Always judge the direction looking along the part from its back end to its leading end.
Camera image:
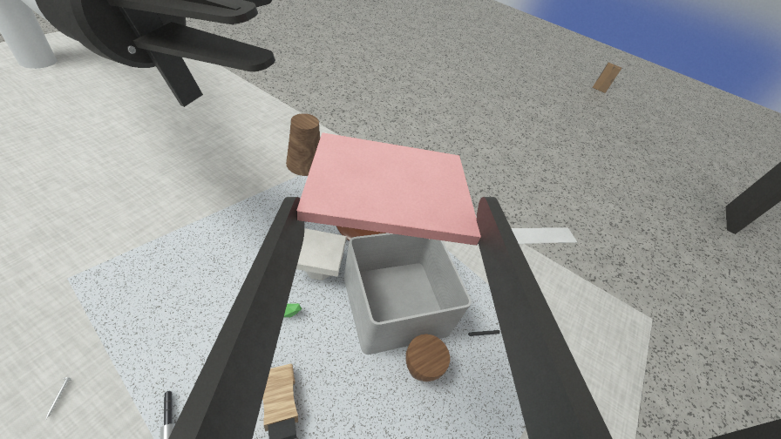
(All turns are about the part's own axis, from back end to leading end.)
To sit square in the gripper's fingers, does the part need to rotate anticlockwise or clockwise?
anticlockwise
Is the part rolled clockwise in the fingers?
yes
